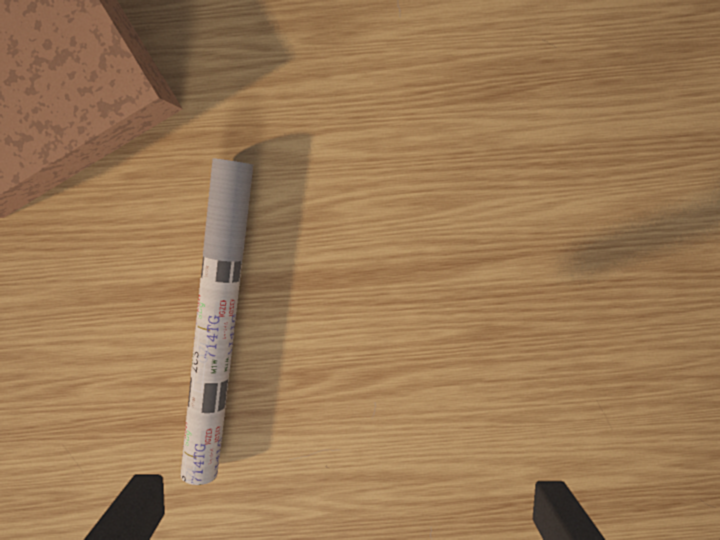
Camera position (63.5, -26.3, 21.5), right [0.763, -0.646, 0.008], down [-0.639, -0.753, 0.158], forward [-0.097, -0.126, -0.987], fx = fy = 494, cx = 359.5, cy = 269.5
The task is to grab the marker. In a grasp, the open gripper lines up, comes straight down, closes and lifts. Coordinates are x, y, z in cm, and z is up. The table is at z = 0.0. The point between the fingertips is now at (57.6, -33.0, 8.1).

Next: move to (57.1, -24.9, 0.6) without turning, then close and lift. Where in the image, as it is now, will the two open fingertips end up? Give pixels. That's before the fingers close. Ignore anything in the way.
(90, 261) and (347, 267)

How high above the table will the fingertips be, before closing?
0.6 cm

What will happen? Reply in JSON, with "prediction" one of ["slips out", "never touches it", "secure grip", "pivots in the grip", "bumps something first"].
{"prediction": "secure grip"}
